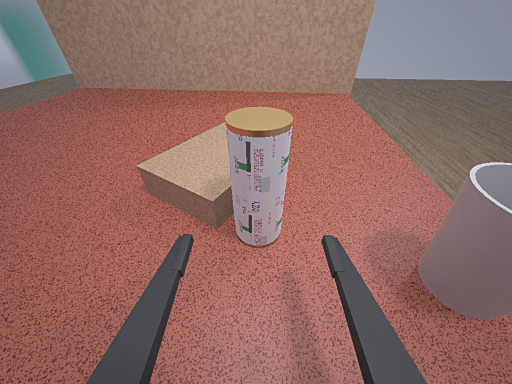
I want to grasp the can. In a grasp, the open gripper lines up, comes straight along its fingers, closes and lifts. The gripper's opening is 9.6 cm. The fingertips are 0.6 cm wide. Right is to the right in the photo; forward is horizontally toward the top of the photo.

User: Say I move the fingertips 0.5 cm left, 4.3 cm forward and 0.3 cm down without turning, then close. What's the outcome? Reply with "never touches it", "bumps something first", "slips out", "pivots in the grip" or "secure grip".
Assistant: slips out

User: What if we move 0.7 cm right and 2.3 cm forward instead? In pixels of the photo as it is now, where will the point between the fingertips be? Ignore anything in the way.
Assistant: (266, 215)

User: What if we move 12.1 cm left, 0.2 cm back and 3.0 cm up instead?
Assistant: (69, 211)

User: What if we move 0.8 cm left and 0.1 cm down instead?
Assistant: (246, 238)

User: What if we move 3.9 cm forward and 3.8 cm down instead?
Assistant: (257, 230)

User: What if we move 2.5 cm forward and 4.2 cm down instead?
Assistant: (257, 244)

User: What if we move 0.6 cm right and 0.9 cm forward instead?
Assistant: (264, 228)
